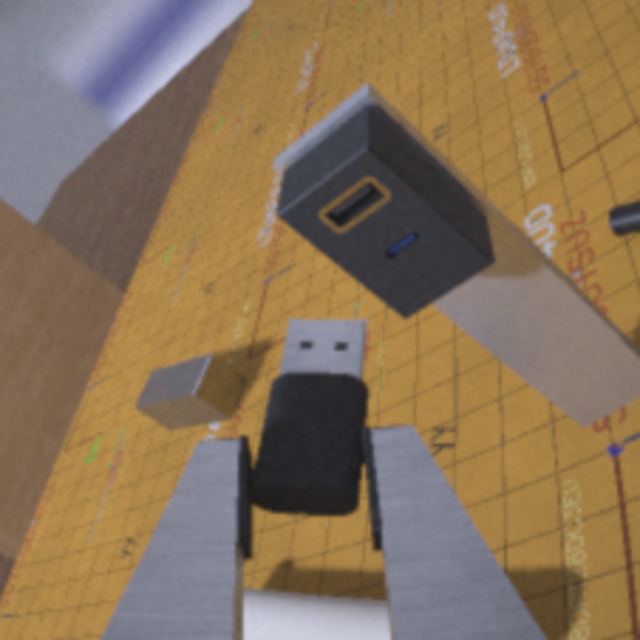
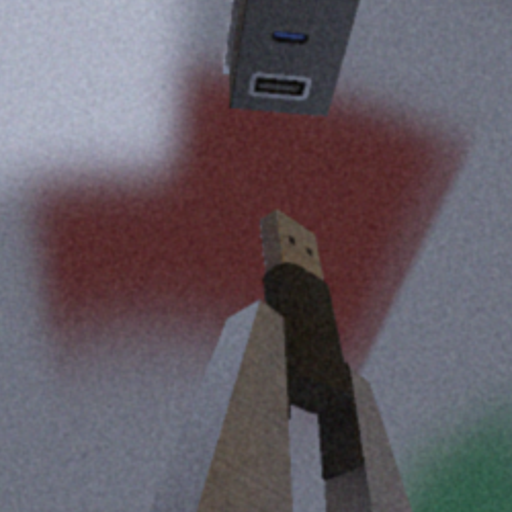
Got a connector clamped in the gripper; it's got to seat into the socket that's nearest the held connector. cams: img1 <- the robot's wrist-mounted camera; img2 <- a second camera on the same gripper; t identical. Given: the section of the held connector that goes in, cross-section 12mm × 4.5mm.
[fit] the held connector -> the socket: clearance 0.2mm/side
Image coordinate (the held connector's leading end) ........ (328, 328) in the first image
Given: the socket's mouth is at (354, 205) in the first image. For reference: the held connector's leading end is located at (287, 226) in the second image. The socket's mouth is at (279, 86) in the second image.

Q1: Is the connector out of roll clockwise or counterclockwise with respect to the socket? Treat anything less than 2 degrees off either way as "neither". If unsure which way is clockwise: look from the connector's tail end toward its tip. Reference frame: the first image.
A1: Clockwise
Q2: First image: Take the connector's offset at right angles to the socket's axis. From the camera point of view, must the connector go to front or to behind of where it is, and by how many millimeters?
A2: To behind, 3 mm
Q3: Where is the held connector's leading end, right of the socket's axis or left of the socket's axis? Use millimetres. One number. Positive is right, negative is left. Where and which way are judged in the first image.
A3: -3
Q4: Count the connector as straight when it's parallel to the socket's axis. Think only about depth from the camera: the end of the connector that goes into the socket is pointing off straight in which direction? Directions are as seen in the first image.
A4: Toward the camera
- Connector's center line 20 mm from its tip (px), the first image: (314, 430)
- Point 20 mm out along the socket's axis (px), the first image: (352, 271)
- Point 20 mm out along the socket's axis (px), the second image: (285, 144)
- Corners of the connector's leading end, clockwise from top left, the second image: (258, 219), (276, 207), (315, 234), (297, 244)
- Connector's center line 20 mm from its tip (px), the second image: (302, 323)
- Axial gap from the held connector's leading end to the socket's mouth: 38 mm
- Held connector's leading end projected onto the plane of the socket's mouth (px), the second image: (276, 101)
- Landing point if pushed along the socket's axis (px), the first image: (337, 190)
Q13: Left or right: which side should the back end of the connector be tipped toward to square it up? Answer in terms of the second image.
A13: Left
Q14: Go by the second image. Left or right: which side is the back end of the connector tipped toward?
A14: Right
